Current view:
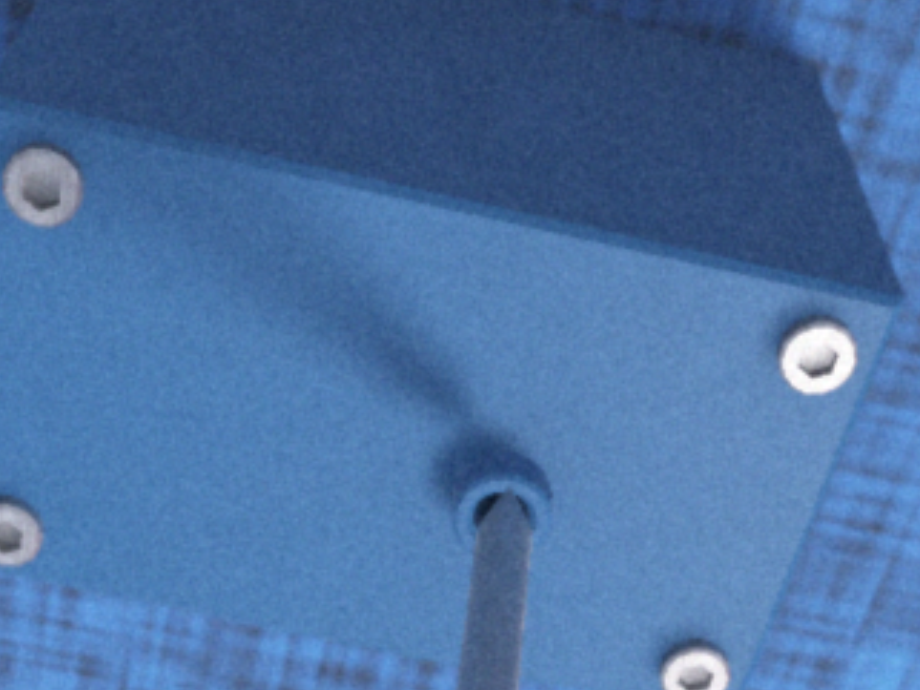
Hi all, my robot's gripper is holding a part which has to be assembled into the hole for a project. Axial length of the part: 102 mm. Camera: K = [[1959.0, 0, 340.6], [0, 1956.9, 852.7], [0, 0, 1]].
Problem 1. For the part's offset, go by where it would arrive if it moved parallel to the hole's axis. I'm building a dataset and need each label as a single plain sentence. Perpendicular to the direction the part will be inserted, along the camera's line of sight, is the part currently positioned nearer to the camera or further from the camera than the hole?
It is positioned nearer to the camera.

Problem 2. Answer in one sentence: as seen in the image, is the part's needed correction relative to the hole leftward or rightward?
Its needed correction is leftward.

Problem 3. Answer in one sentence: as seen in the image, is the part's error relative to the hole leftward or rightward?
Its error is rightward.

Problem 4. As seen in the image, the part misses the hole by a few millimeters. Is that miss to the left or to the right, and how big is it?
To the right, 1 mm

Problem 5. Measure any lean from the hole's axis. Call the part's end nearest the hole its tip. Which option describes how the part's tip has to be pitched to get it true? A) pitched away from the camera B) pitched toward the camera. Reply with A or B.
A

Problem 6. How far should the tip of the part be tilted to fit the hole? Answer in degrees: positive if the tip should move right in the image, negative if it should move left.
-3.7°

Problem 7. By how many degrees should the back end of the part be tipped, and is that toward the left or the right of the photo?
3.7°, toward the right.

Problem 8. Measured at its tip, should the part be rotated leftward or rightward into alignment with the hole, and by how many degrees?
Leftward, 3.7°
